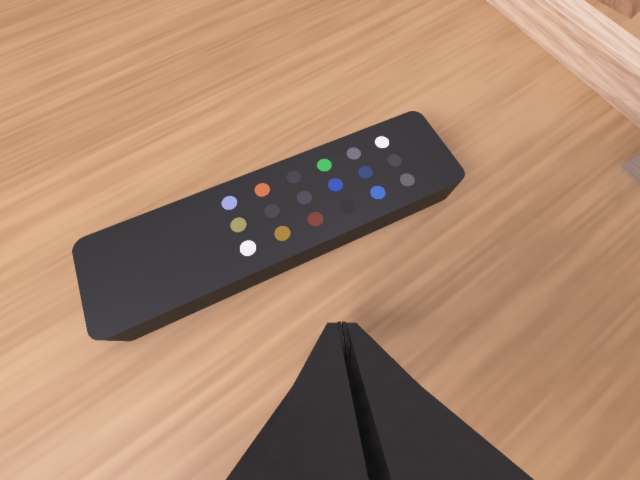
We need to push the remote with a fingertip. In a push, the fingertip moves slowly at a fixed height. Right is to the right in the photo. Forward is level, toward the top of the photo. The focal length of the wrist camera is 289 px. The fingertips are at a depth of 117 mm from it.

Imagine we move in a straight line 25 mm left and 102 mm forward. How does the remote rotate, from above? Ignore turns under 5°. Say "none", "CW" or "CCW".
CCW

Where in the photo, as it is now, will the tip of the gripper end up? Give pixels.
[289, 135]

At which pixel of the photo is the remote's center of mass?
[282, 216]

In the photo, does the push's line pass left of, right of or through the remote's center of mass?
Right of it

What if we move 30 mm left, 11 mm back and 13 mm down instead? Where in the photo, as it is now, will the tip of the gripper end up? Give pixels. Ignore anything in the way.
[269, 368]

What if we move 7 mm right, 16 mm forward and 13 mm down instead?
[352, 304]

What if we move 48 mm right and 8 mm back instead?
[462, 361]

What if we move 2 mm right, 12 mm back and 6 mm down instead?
[345, 370]

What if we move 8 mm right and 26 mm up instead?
[372, 337]
